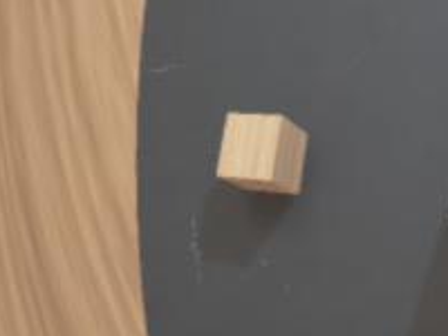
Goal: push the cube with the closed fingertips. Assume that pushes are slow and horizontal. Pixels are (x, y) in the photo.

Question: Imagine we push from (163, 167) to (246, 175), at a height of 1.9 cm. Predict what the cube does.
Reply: It slides, and turns counterclockwise by about 35° (seen from above).
